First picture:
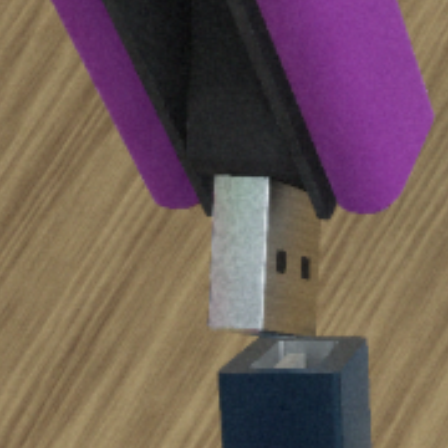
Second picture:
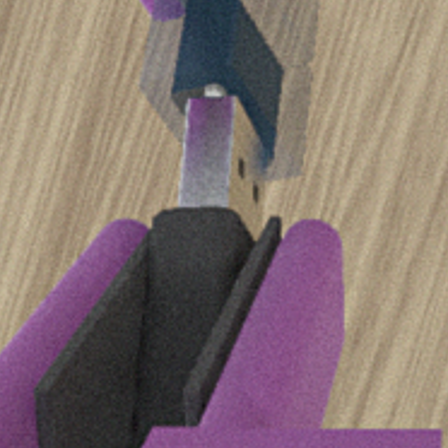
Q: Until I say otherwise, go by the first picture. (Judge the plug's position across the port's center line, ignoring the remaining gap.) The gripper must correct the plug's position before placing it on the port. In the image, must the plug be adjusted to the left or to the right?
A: To the right

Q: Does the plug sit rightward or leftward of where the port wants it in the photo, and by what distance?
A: Leftward, 3 mm

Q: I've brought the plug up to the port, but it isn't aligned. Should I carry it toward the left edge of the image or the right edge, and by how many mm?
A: The right edge, 3 mm

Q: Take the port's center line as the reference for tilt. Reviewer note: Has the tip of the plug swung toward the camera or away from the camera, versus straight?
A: The tip has swung 11° toward the camera.

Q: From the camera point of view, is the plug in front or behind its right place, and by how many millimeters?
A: In front, 2 mm

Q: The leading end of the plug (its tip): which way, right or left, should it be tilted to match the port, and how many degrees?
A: Right, 6°

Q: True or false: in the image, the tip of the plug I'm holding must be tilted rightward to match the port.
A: True

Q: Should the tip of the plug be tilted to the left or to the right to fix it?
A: The tip should be tilted to the right.
